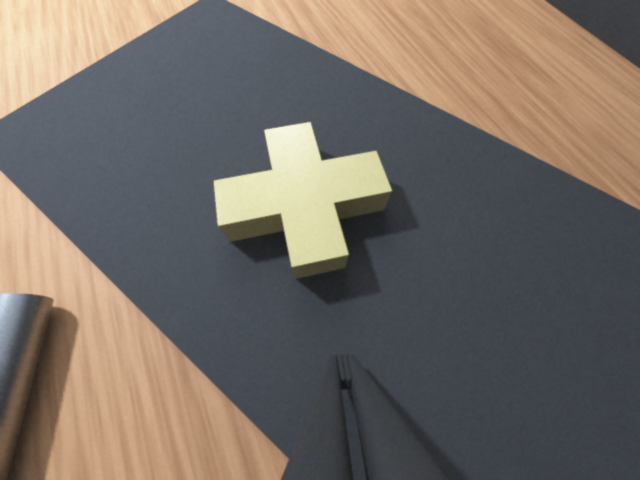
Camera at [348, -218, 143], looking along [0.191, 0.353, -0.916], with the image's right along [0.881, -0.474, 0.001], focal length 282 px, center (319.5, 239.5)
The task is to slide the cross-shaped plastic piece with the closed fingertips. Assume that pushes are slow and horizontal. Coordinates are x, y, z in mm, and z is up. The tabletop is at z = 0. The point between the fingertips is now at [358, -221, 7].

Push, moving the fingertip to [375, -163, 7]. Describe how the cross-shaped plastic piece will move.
It slides along with almost no turn.

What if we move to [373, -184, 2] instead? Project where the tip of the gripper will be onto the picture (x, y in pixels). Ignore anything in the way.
[330, 276]

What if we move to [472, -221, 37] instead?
[579, 219]
